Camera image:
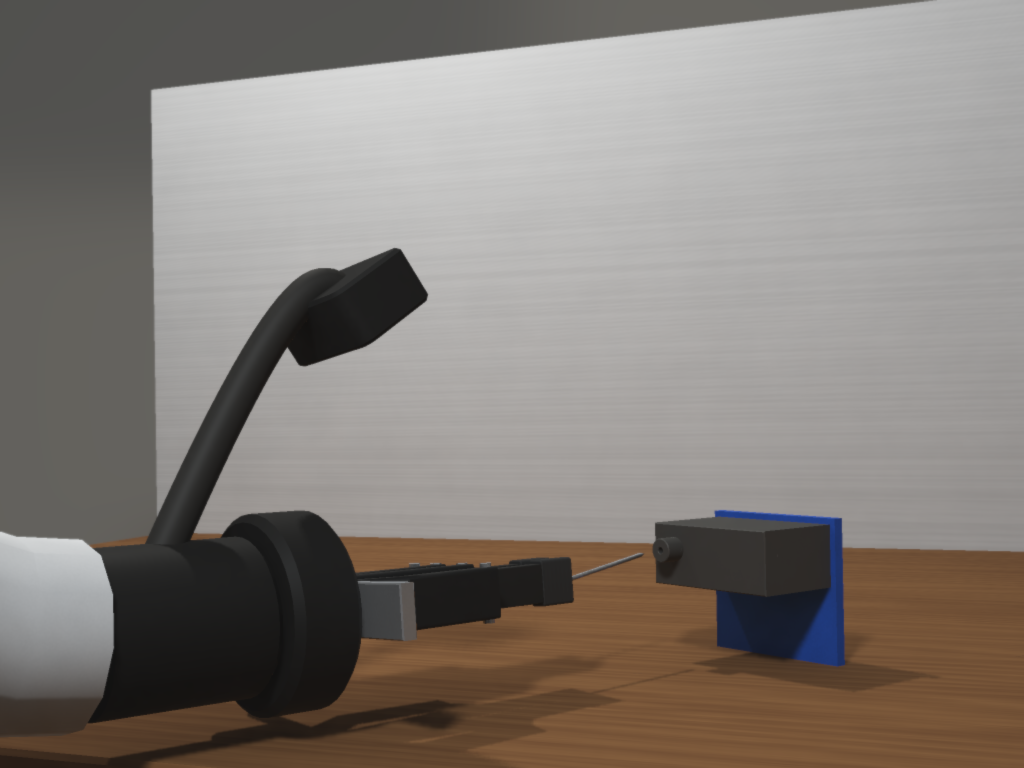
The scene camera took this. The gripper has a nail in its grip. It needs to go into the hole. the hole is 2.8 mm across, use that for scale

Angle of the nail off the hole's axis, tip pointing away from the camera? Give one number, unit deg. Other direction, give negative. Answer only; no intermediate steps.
9
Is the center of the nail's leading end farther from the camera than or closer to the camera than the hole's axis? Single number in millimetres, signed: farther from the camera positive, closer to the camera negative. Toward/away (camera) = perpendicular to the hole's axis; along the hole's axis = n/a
10.4
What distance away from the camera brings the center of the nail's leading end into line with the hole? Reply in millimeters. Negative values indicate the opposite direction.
-10.4
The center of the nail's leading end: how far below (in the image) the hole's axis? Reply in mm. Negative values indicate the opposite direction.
0.6
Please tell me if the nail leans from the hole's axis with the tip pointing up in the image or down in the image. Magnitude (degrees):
up, 8°
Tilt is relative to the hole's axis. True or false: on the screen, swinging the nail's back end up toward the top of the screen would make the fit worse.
False
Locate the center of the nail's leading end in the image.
x=644, y=553
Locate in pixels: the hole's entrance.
x=660, y=550
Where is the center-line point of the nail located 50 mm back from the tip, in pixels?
x=575, y=577
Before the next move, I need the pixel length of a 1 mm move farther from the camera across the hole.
1.6
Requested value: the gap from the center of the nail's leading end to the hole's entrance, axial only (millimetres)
0.2 mm
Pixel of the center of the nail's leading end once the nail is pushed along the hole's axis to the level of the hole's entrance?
x=644, y=553
